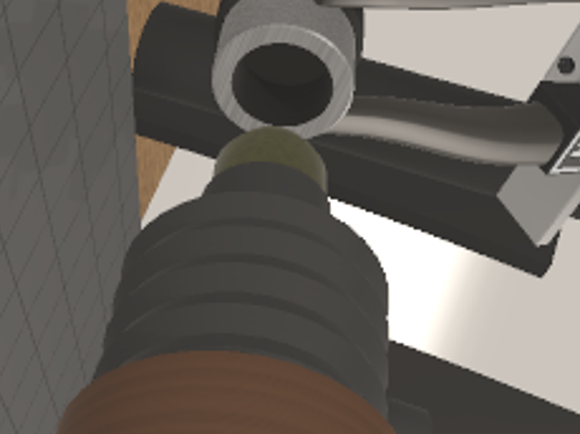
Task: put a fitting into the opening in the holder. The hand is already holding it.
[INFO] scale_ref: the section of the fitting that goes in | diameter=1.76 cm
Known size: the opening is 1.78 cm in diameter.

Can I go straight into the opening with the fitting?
Yes. It's lined up and straight, so slide it straight in.
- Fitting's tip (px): (272, 159)
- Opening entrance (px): (282, 85)
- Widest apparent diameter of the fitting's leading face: 83 px
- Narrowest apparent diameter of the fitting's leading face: 65 px
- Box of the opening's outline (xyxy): [231, 42, 333, 126]
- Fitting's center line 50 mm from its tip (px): (241, 392)
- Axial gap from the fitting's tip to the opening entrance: 22.2 mm
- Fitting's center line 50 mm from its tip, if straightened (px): (241, 392)
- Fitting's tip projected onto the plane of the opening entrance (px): (282, 85)
